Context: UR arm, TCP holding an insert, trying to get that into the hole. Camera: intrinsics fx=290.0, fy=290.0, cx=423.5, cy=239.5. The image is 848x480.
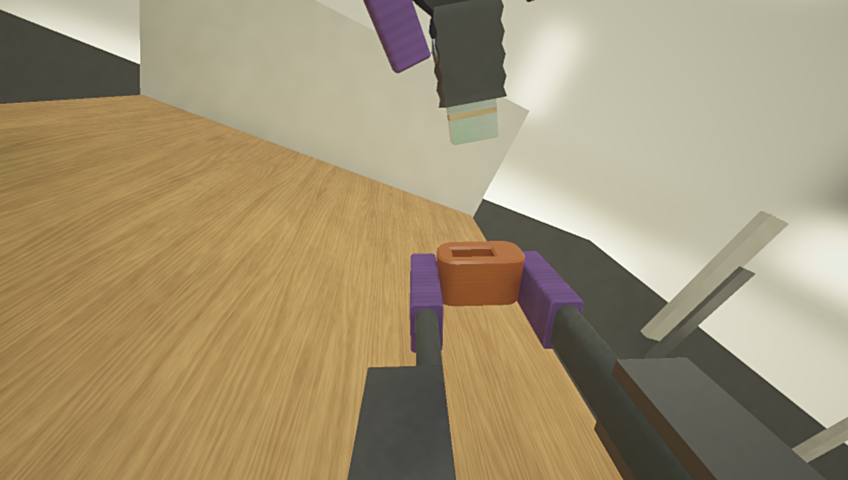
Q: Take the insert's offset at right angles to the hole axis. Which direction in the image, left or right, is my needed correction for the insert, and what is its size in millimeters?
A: Right, 2.5 mm
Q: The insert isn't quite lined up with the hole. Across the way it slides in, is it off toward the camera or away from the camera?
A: toward
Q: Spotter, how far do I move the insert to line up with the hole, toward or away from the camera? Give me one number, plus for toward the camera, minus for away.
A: -1.8 mm
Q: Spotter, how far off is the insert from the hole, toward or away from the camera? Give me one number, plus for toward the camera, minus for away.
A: +1.8 mm
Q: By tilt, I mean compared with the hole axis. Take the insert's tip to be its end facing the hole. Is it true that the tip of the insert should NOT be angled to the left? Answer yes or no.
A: no
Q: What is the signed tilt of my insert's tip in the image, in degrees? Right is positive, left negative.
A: 9°
